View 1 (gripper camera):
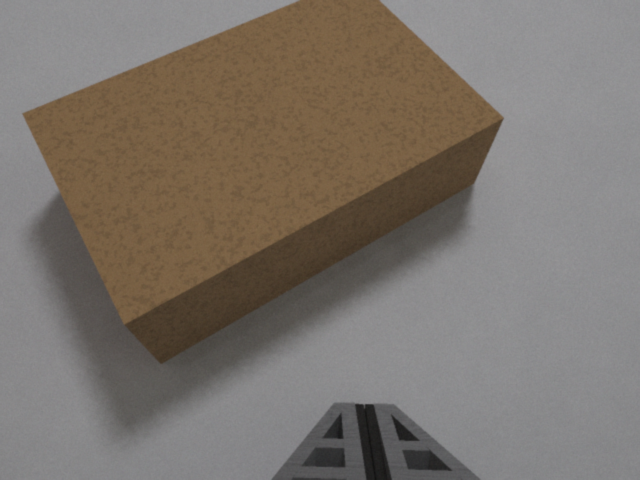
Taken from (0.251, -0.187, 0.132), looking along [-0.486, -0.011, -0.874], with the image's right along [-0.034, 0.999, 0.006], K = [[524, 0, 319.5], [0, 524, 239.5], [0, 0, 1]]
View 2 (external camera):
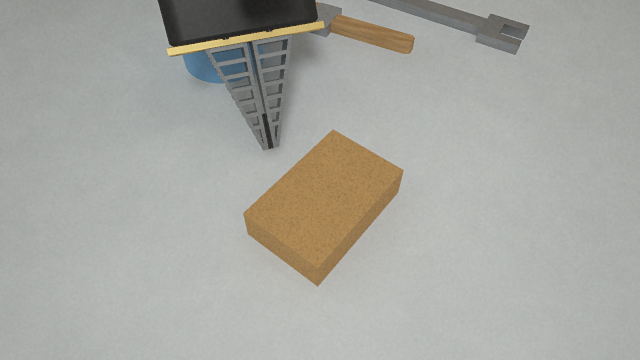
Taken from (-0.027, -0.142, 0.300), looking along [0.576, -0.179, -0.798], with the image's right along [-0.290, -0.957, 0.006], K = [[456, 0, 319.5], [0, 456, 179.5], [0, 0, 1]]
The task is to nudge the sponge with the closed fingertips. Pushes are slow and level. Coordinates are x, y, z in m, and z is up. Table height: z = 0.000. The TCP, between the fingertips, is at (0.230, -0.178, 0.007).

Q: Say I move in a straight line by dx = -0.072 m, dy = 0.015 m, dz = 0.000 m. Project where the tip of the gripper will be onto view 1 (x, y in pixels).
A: (412, 172)

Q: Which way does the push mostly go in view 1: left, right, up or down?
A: up

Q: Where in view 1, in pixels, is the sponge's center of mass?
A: (267, 151)

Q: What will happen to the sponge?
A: It slides, and turns counterclockwise by about 15° (seen from above).

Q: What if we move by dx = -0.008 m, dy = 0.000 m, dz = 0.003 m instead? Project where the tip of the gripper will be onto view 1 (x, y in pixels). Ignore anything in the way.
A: (363, 386)
